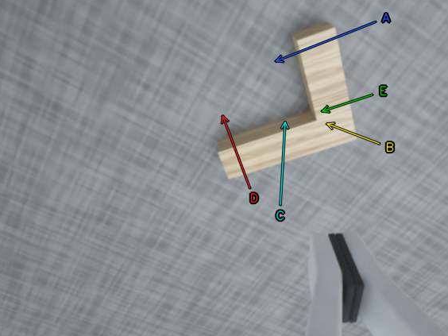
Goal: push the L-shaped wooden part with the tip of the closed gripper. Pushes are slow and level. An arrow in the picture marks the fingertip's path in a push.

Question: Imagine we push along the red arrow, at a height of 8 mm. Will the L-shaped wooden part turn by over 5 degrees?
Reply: Yes
